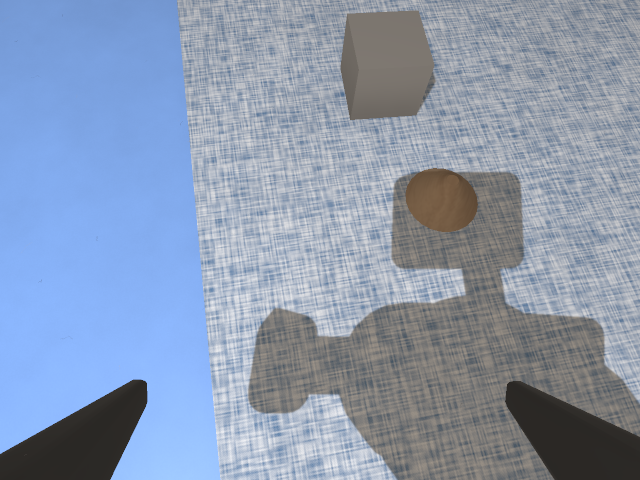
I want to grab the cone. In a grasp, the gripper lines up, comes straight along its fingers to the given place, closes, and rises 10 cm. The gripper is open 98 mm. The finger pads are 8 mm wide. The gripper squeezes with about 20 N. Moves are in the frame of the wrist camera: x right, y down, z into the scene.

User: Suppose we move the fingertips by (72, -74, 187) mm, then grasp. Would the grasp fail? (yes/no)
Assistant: yes
